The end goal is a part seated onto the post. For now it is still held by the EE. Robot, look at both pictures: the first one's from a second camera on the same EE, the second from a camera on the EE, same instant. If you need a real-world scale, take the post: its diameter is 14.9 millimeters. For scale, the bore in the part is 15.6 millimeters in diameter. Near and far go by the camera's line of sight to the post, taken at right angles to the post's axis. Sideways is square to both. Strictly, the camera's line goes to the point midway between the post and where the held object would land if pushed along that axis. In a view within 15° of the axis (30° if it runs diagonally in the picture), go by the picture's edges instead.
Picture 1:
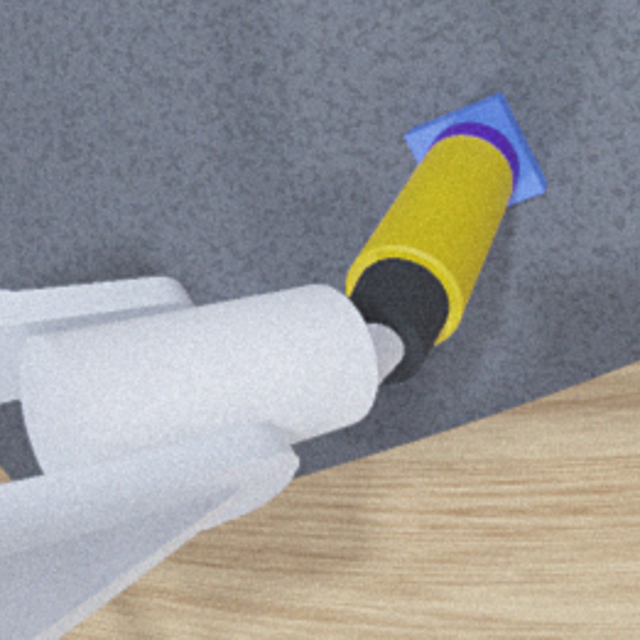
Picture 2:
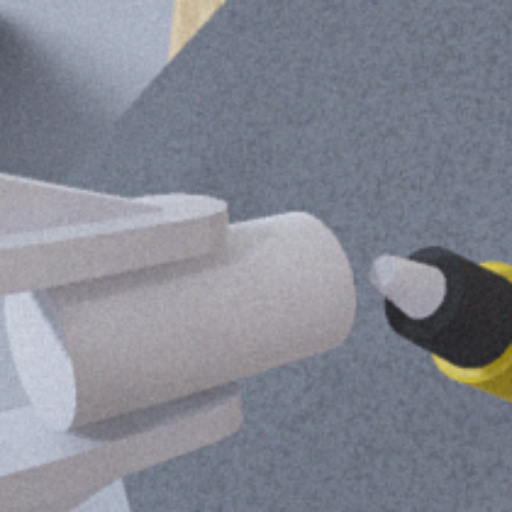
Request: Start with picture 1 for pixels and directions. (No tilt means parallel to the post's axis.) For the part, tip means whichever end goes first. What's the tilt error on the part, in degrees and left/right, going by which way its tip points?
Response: 33.2° right
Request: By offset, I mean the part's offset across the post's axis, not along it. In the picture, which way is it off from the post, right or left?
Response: left
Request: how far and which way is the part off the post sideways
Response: 4.9 mm left
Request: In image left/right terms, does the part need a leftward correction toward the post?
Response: No
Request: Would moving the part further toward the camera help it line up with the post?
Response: No
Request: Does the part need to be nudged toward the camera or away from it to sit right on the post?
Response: Away from it
